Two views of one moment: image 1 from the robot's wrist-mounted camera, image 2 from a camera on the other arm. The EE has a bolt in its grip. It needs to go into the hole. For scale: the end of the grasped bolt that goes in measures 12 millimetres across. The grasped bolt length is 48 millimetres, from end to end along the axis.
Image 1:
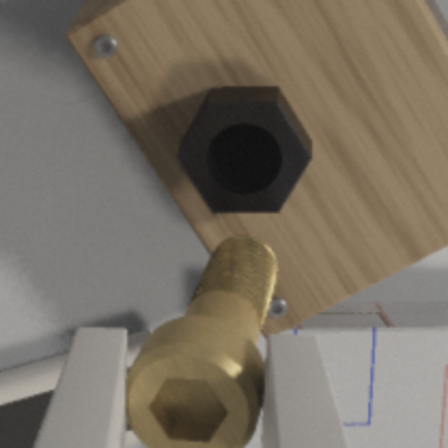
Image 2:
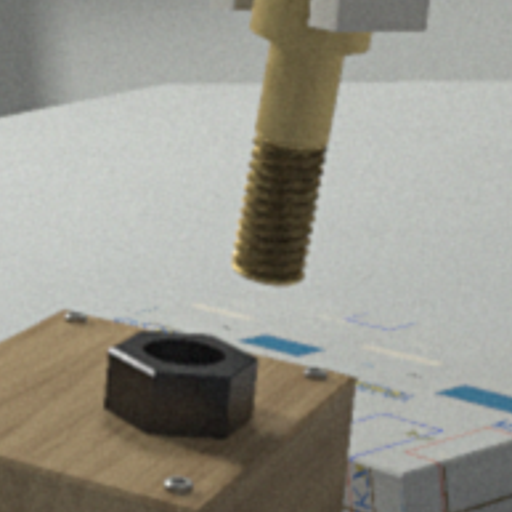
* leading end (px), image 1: [244, 267]
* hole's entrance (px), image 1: [244, 159]
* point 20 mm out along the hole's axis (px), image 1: [240, 201]
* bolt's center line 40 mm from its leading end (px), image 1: [199, 381]
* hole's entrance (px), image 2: [184, 352]
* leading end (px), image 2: [267, 272]
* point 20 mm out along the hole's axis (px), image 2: [196, 223]
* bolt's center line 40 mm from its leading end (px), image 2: [311, 27]
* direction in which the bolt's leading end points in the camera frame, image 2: [-0.15, 0.97, 0.20]
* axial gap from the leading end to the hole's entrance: 11.2 mm
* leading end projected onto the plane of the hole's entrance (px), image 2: [260, 341]
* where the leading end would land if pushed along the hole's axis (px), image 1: [246, 241]

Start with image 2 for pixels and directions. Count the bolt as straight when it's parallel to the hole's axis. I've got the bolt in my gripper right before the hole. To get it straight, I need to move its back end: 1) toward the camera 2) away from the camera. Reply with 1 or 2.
2

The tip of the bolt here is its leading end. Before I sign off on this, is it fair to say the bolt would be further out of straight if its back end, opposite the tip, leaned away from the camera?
No

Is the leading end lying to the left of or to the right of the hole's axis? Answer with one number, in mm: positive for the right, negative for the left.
11.6

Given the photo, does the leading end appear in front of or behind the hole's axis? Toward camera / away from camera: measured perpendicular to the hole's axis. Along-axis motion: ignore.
behind

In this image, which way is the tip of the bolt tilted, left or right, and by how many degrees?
Left, 4 degrees

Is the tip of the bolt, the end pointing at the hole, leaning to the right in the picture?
No

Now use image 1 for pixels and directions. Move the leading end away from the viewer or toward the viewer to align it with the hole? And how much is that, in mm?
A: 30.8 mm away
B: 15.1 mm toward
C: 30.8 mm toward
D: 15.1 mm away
B

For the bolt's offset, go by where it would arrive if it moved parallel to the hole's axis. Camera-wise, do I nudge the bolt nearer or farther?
nearer
